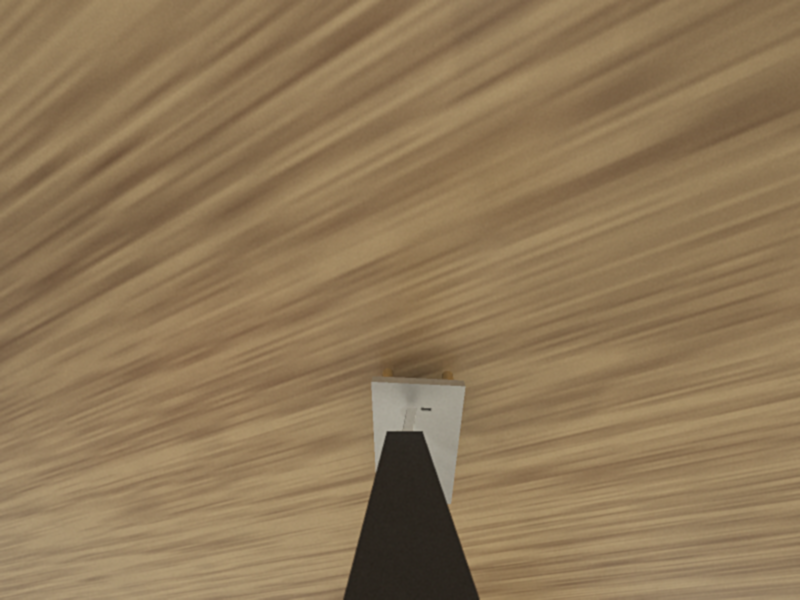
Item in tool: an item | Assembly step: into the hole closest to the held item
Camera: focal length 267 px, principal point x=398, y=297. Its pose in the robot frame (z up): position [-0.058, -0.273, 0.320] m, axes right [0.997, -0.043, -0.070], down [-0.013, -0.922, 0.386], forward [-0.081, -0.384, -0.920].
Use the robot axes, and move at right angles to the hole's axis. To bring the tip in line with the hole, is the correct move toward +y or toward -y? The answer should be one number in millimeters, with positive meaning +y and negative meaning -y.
-2.2
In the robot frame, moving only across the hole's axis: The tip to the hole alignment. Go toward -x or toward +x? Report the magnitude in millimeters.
+x, 6.1 mm
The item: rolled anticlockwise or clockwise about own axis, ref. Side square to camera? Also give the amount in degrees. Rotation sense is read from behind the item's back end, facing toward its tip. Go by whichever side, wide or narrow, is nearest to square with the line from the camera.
Can't tell exactly from this view: somewhere between 7° anticlockwise and 40° anticlockwise. A closer look or another angle would help.
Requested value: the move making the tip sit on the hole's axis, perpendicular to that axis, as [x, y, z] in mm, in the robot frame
[6.1, -2.2, 0.0]
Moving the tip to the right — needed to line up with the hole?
yes
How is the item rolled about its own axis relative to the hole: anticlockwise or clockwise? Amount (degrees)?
Hard to tell from this view: somewhere between 1° anticlockwise and 35° anticlockwise. I'd look again from closer, or from another side.
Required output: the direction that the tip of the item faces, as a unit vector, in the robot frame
[0.12, 0.03, -0.99]
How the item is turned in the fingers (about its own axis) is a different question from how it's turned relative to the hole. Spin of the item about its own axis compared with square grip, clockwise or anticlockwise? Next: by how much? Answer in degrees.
Unclear from this view: somewhere between 23° clockwise and 11° anticlockwise. A closer look or another angle would help.
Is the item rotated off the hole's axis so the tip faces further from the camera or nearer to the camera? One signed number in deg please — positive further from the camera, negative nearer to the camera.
-2
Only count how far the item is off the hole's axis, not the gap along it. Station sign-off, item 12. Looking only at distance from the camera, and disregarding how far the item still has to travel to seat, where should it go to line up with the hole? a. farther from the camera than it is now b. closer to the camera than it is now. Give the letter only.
a
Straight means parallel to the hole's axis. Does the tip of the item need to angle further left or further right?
Further left
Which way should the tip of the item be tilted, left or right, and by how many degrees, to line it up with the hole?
Left, 7 degrees
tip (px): x=411, y=408
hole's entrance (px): x=426, y=409
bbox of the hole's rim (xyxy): [421, 408, 431, 411]
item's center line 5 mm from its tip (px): x=410, y=418
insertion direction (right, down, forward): [0.07, -0.39, 0.92]
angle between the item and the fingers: 11°
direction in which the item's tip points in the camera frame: [0.19, -0.41, 0.89]
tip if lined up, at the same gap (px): x=426, y=413
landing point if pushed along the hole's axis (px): x=411, y=405
